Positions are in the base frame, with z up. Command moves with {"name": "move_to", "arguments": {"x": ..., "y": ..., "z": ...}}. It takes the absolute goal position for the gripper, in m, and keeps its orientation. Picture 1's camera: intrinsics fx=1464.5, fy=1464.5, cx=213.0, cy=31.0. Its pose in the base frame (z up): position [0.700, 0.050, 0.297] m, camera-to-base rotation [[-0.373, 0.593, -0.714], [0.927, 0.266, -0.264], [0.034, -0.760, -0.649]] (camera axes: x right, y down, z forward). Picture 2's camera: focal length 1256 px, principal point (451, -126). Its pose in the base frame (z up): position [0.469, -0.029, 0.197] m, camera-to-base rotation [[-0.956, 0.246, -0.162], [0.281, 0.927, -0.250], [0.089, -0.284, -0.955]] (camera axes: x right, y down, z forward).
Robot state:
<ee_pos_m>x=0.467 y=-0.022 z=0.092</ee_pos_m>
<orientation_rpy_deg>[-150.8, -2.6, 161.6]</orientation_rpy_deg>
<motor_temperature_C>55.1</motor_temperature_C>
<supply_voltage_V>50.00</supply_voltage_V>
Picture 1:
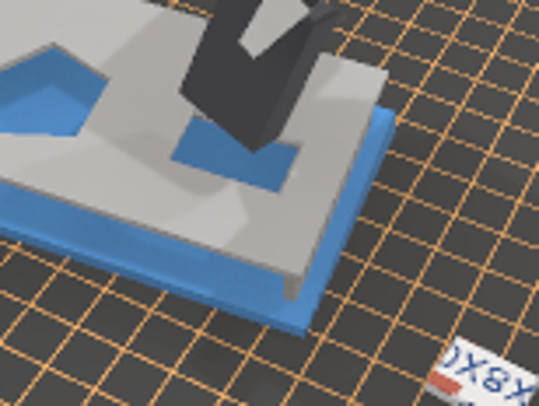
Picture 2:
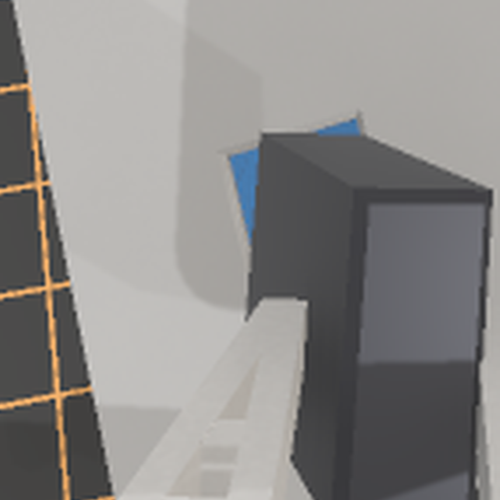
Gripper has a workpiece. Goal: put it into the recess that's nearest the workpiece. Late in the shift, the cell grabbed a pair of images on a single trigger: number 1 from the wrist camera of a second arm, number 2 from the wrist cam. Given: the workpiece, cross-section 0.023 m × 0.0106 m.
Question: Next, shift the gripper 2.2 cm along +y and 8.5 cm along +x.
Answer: {"name": "move_to", "arguments": {"x": 0.552, "y": 0.000, "z": 0.092}}
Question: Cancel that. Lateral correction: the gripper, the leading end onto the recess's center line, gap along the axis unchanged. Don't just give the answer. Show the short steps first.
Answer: Now at x=0.467 y=-0.022 z=0.092
Move by x=0.000 y=0.002 z=0.000
x: 0.467 + 0.000 = 0.467
y: -0.022 + 0.002 = -0.020
z: 0.092 + 0.000 = 0.092
Answer: {"name": "move_to", "arguments": {"x": 0.467, "y": -0.020, "z": 0.092}}
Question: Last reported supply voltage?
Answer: 50.00 V
